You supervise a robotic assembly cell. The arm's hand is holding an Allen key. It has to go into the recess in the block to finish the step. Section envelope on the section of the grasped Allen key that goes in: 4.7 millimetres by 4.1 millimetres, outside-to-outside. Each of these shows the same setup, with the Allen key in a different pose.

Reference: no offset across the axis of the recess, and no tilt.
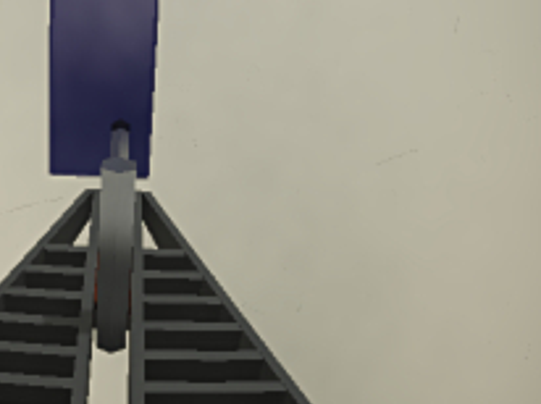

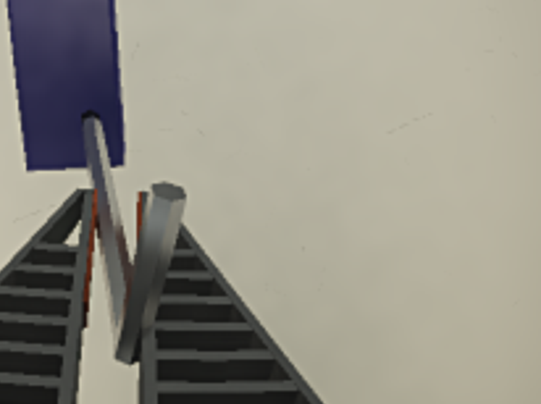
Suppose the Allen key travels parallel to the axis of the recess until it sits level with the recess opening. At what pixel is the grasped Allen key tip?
(93, 112)

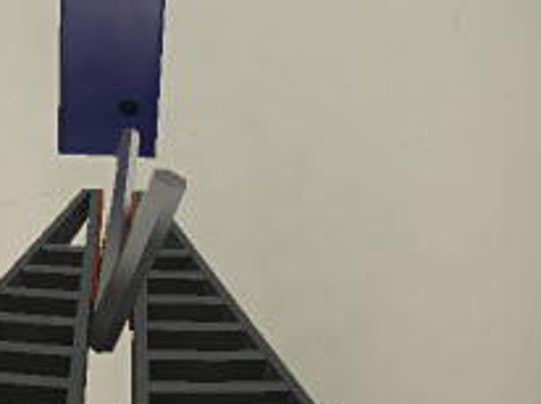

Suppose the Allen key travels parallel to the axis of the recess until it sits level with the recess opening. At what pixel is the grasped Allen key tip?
(129, 118)

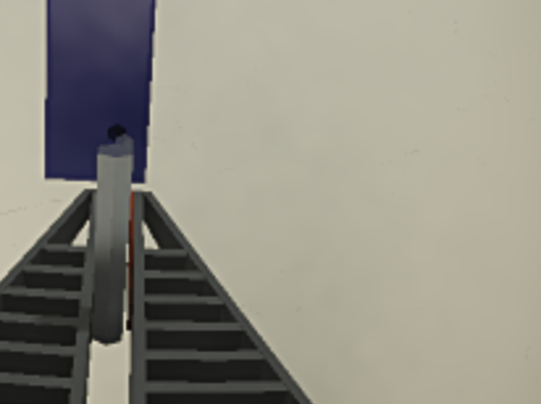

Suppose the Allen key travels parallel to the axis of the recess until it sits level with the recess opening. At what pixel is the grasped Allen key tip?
(124, 134)

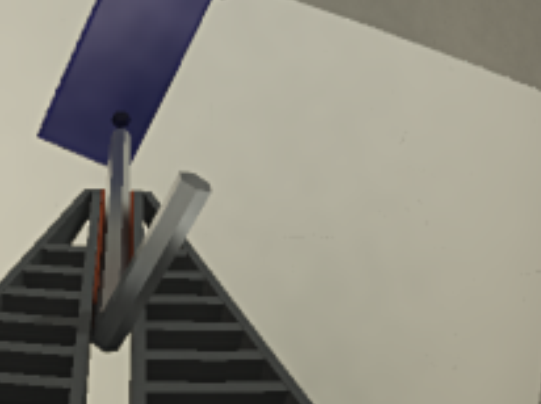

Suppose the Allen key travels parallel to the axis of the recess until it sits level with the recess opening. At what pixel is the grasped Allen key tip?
(121, 119)

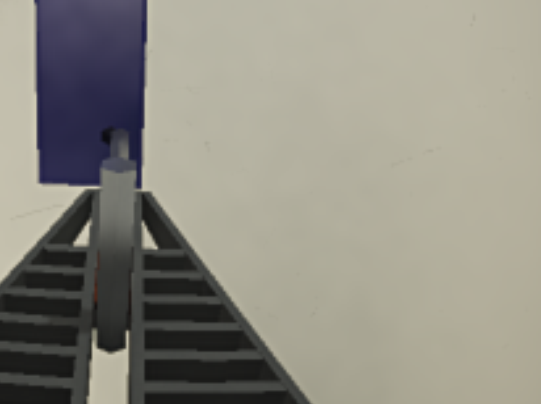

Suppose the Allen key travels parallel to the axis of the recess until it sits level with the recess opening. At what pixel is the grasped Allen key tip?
(120, 136)

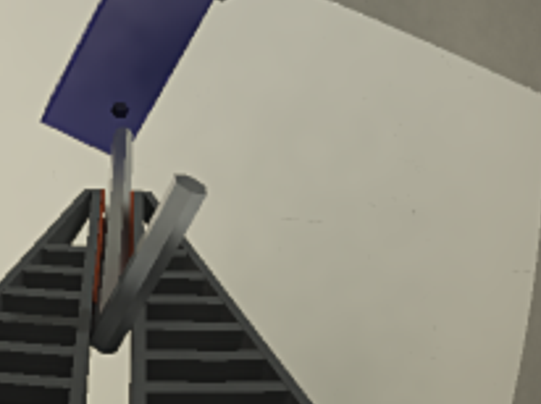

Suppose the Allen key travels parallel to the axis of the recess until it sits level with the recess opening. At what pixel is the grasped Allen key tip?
(125, 100)

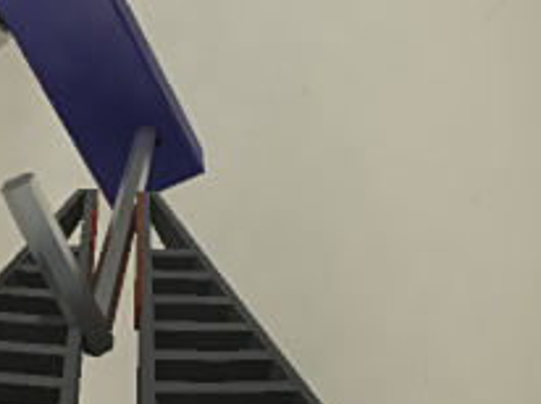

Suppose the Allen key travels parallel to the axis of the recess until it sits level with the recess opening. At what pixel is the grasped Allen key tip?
(146, 129)
